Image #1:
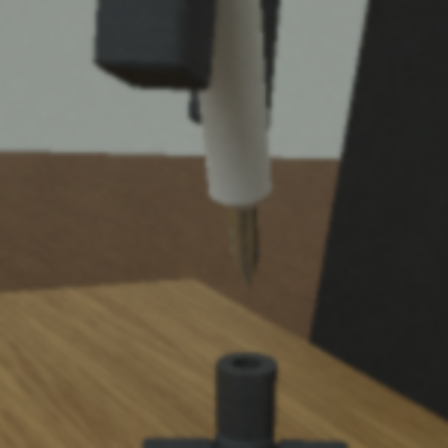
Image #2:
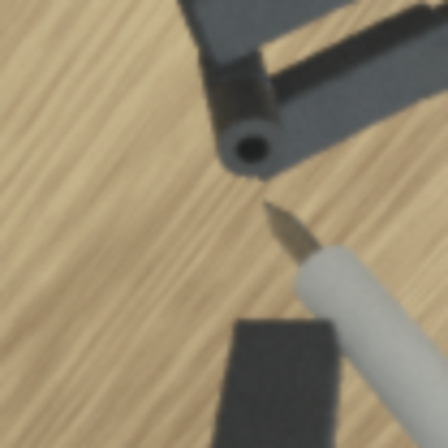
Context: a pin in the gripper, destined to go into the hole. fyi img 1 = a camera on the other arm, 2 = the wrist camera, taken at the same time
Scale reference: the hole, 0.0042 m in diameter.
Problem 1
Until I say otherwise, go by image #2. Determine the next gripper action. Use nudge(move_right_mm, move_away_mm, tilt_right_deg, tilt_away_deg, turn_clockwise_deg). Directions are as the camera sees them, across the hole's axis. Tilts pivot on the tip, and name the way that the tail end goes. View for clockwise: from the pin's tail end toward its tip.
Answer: nudge(0.1, 0.1, -18, -3, 0)
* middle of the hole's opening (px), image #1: (246, 363)
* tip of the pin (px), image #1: (248, 287)
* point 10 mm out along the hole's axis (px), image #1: (247, 294)
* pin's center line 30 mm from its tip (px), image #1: (230, 69)
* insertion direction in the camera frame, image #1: [-0.01, 0.93, 0.37]
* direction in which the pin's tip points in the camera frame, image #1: [0.08, 0.77, 0.63]
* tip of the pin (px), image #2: (264, 202)
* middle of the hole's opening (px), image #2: (252, 149)
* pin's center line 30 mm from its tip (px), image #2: (399, 362)
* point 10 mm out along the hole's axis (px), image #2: (264, 197)
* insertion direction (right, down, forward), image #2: [-0.26, -0.59, 0.76]
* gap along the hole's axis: 11.0 mm
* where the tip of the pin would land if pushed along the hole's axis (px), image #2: (251, 148)
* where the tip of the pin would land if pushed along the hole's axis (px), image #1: (247, 362)
